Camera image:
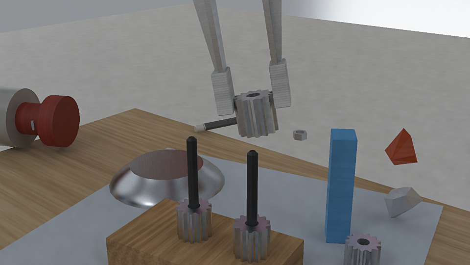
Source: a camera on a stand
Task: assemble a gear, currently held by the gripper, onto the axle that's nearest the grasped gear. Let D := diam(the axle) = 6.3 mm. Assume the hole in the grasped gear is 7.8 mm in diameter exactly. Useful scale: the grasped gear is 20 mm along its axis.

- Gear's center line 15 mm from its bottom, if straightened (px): (259,105)
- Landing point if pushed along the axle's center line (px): (258,150)

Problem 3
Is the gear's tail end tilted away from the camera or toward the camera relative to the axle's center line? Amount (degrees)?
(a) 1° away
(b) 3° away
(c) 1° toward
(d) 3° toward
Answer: b
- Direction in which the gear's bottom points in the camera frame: [0.16, 0.94, 0.29]
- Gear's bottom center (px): (258,131)
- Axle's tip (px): (252,151)

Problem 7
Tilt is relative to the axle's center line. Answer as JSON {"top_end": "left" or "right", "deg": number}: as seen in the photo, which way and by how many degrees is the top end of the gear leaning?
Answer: {"top_end": "left", "deg": 9}

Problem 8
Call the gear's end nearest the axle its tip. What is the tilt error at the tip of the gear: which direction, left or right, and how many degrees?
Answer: Right, 9°
